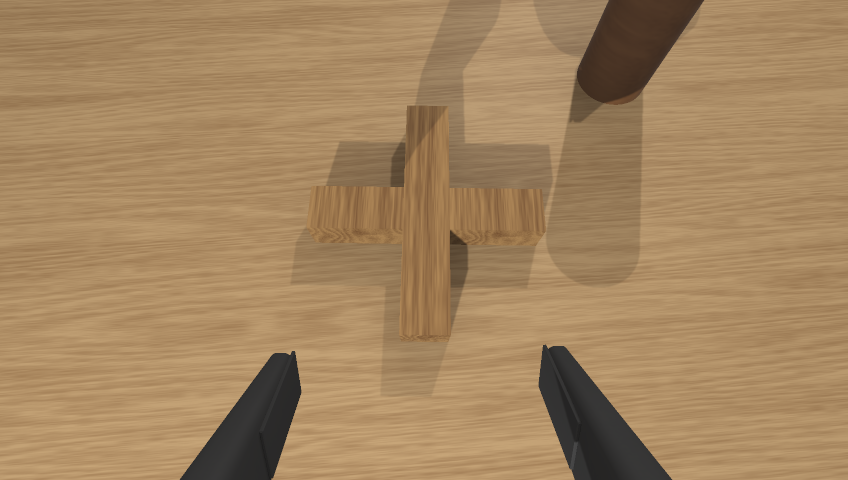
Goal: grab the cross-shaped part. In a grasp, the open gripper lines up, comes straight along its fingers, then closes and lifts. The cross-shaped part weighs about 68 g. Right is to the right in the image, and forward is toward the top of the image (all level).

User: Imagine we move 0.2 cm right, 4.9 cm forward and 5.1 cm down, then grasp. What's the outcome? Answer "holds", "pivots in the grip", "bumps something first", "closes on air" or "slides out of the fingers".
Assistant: closes on air

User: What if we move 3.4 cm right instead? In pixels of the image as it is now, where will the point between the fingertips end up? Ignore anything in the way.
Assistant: [531, 368]

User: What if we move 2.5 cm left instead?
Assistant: [339, 368]

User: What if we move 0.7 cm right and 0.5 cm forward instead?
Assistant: [441, 352]

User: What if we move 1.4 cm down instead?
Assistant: [420, 372]
